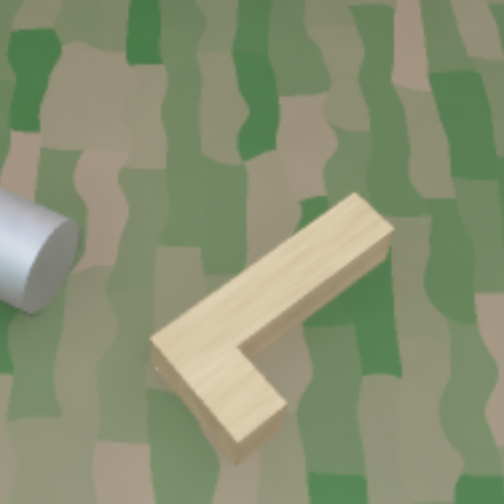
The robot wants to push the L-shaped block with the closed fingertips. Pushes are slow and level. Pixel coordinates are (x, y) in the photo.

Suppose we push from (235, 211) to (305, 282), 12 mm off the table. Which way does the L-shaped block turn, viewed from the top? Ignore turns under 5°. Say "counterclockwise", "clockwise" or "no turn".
clockwise
